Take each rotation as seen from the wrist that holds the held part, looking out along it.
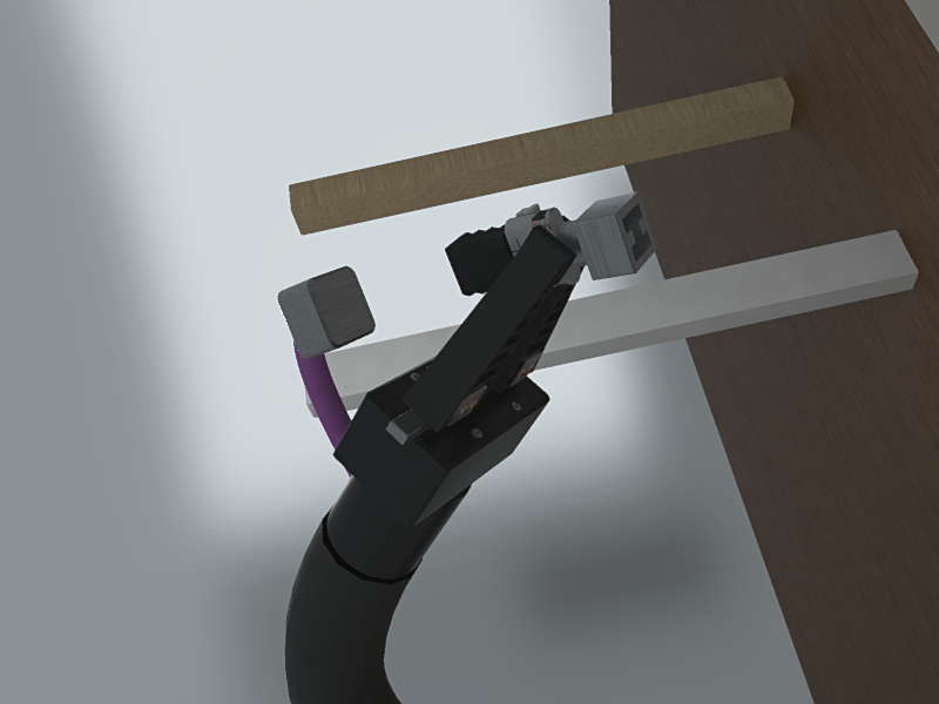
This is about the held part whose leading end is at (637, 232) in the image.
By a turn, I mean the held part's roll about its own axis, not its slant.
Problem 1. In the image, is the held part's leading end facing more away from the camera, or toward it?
toward
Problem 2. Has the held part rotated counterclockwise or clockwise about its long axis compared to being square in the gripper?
clockwise
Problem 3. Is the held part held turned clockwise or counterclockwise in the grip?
clockwise
